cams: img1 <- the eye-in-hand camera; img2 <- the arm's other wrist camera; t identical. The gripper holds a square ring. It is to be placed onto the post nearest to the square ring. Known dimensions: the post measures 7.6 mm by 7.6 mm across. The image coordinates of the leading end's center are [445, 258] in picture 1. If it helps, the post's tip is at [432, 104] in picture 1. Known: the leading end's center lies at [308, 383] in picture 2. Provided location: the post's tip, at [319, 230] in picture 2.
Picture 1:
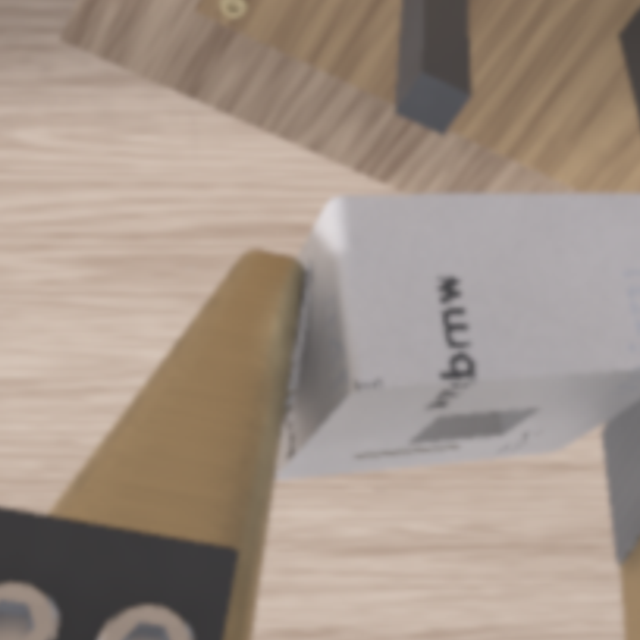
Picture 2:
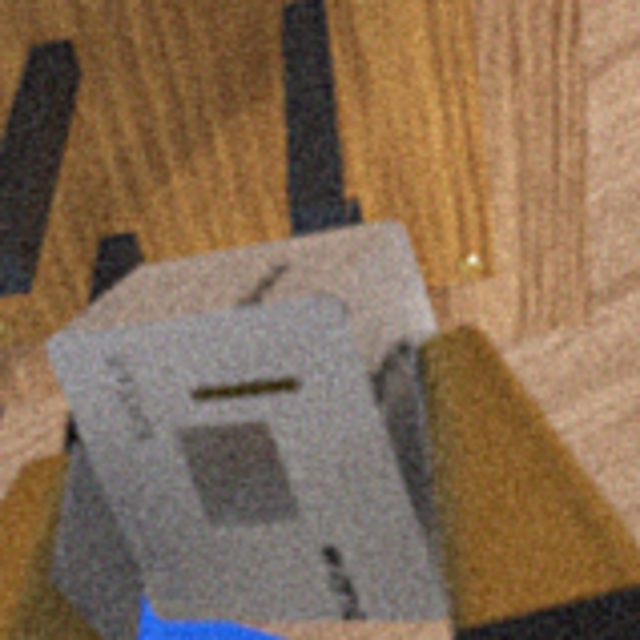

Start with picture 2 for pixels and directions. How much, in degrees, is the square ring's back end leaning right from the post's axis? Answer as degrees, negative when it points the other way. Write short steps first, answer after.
Leading end at [308, 383]
10 mm back along its center line: [272, 428]
If it were straight, that would be at [311, 452]
The difference has a component of 36.7 px left
At about 9.29 px/mm, that's 36.7 / 9.29 = 4.0 mm
Its back end leans asin(4.0 / 10) = 24° that way, so its leading end points right
So: -24

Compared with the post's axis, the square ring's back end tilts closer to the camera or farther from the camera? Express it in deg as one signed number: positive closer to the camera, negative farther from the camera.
17

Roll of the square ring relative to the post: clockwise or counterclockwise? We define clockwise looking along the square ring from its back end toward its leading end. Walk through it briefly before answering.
Across its leading end, its midline runs from [258, 243] to [354, 515]
Matched to the post, that would run from [291, 241] to [323, 514]
So it's rolled about 13° counterclockwise
So: counterclockwise

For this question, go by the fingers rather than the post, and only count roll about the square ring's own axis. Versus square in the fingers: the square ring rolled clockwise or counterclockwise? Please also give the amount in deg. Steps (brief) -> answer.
Across its leading end, its midline runs from [258, 243] to [354, 515]
Square in the fingers, that would run from [250, 244] to [363, 515]
So it's rolled about 4° clockwise
So: 4 degrees clockwise
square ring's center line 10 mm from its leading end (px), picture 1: [459, 344]
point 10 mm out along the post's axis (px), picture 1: [432, 149]
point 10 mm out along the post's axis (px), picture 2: [323, 280]
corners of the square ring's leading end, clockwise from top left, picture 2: [132, 266], [402, 216], [497, 508], [229, 522]
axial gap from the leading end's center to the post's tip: 27.9 mm
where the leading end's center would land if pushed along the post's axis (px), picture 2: [301, 227]
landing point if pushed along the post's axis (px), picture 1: [445, 116]

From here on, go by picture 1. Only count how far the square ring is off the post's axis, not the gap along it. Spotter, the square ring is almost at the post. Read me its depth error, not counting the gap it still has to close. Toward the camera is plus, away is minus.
-1.9 mm

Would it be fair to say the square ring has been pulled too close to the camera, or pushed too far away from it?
pushed

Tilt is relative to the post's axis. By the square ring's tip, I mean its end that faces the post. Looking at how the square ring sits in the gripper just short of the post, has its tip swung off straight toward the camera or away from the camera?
Its tip has swung 27° toward the camera.

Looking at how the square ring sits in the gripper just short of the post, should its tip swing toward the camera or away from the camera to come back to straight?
Its tip should swing 27° away from the camera.
